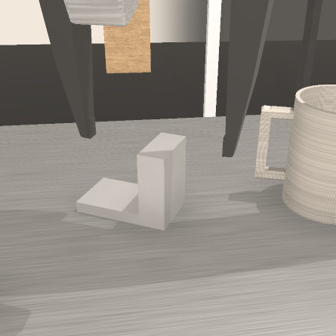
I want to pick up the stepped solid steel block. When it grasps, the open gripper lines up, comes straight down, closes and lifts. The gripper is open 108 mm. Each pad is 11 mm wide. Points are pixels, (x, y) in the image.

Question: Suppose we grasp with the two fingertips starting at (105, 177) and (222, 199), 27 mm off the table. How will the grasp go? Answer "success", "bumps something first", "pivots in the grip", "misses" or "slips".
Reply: success
